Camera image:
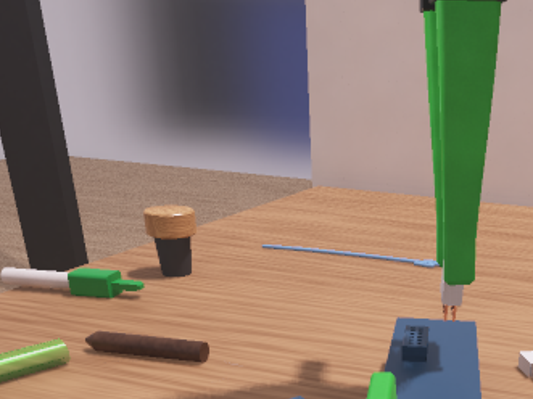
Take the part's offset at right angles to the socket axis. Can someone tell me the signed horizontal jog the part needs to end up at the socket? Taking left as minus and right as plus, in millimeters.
-14 mm
